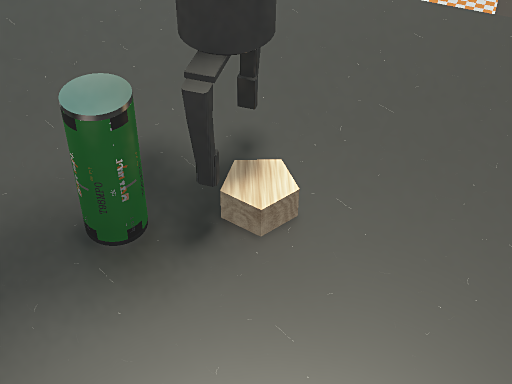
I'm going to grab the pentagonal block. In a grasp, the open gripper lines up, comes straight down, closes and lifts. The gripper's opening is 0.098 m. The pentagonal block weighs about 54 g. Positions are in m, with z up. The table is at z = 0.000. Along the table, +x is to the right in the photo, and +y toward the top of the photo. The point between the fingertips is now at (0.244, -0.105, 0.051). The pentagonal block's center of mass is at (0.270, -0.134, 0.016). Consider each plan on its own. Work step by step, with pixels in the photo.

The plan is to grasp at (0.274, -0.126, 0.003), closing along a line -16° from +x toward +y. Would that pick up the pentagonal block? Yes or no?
Open fingertips: (210, 187) and (317, 209)
Their height above the table: 0.003 m
Way in: clear.
The fingers overlap it by 0.028 m from their tips.
Width at the pads: 0.060 m
Once gripped, the pads press on it about 20° from head-on.
Weight: about 54 g
Center of mass: (259, 194), 0.010 m horizontally from the middle of where it's gripped
The pads can hold that.
Answer: Yes

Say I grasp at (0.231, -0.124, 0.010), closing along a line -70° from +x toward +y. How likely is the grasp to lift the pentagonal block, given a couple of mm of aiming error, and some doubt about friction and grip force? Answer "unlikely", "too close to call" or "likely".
Open fingertips: (198, 156) and (231, 228)
Their height above the table: 0.010 m
Way in: clear.
The fingers overlap it by 0.021 m from their tips.
They meet a corner or a slope.
That's too steep for friction to hold.
Answer: unlikely

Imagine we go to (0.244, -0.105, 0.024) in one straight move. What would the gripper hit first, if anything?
Path of the gripper's tip: (229, 141) to (229, 164)
Height above the table: 0.051 m to 0.024 m
Nothing is in the way.
Answer: Nothing

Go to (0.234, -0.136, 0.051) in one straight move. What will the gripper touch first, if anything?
Path of the gripper's tip: (229, 141) to (215, 164)
Height above the table: 0.051 m to 0.051 m
Nothing is in the way.
Answer: Nothing

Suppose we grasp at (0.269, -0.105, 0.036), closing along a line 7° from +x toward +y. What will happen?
Open fingertips: (201, 158) and (313, 150)
Their height above the table: 0.036 m
Way in: clear.
Between the pads: nothing. They close 0.005 m short of it.
Answer: The fingers miss it, and close on air.

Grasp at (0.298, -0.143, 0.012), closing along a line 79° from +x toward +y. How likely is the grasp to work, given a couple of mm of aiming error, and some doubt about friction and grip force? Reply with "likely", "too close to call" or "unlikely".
Open fingertips: (282, 246) and (300, 168)
Their height above the table: 0.012 m
Way in: clear.
The fingers overlap it by 0.019 m from their tips.
They meet a corner or a slope.
That's too steep for friction to hold.
Answer: unlikely
